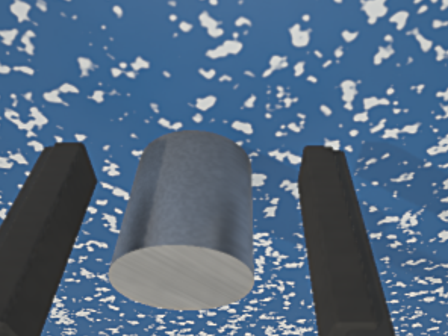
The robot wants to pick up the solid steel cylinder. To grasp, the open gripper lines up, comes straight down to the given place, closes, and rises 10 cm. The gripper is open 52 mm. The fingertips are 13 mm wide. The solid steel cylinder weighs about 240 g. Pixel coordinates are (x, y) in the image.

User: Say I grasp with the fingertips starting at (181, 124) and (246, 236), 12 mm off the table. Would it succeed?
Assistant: Yes.
